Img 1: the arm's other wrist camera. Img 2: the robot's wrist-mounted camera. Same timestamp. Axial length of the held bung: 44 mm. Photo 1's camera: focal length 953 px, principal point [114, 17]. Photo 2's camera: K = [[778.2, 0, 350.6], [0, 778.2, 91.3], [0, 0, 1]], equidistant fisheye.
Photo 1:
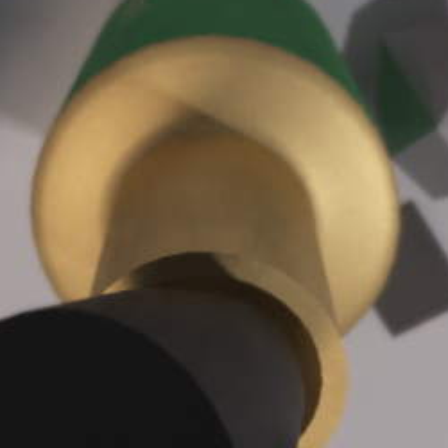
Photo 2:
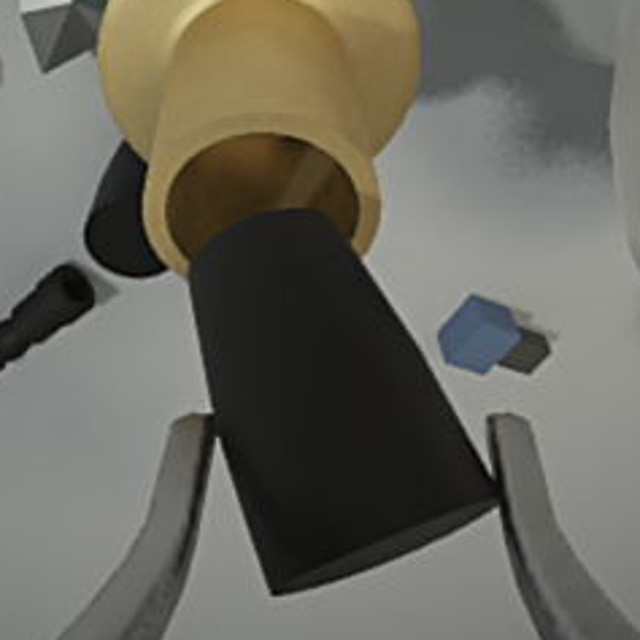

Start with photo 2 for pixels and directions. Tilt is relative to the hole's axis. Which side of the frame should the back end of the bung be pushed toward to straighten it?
Left
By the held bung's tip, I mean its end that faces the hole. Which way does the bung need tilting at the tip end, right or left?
Right
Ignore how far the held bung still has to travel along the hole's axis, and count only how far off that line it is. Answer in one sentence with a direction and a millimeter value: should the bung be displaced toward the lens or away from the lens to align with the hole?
It should be displaced 2.6 mm toward the lens.
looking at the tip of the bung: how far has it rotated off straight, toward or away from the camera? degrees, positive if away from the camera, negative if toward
-20°
